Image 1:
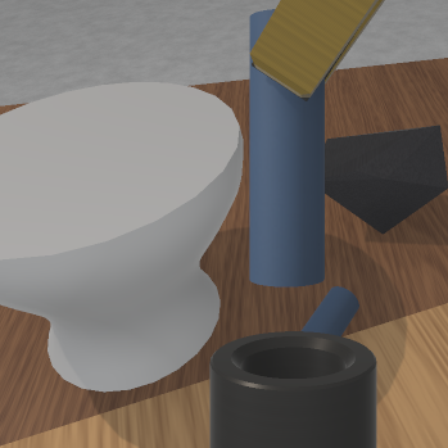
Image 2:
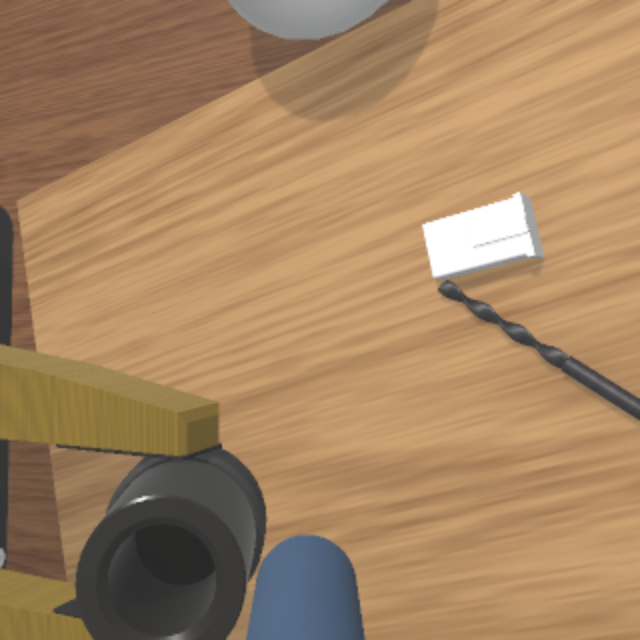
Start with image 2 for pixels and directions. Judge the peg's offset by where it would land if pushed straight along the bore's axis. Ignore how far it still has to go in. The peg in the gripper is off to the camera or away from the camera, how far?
To the camera, 7.0 mm.
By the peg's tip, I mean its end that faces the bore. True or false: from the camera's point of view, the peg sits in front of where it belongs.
True
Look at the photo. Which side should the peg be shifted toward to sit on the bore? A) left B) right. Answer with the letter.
A
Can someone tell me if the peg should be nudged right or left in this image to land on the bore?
It should be nudged left.
